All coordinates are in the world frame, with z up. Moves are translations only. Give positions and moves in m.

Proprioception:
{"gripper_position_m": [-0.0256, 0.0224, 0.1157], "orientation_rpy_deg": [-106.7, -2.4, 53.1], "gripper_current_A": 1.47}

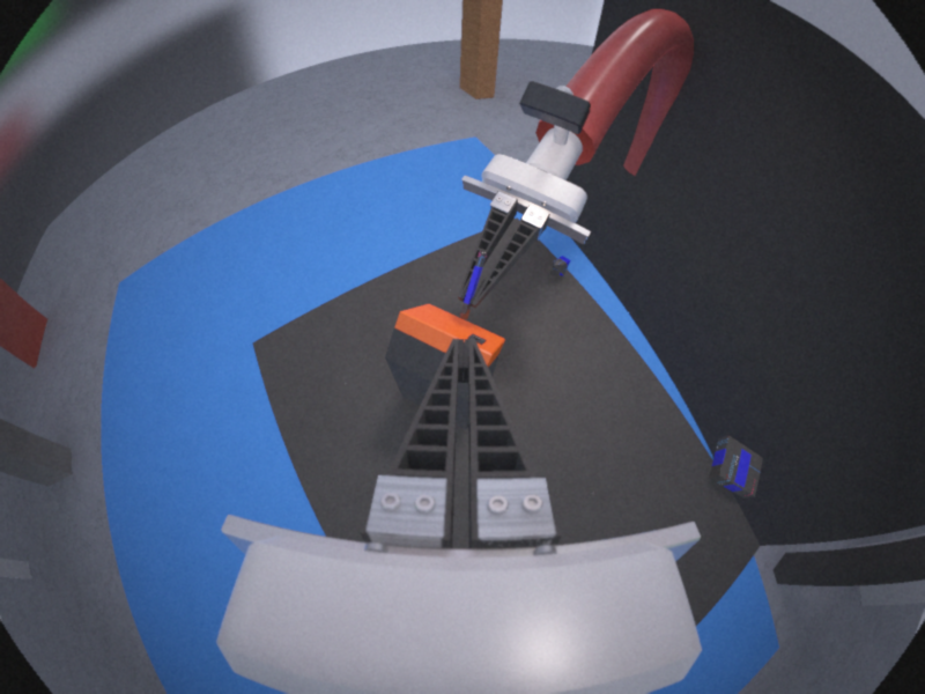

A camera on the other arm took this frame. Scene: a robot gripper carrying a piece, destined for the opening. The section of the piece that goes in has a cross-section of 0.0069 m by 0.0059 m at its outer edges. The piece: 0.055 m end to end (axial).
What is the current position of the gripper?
[-0.0256, 0.0224, 0.1157]
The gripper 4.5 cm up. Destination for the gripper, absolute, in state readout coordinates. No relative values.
[-0.0256, 0.0224, 0.1607]
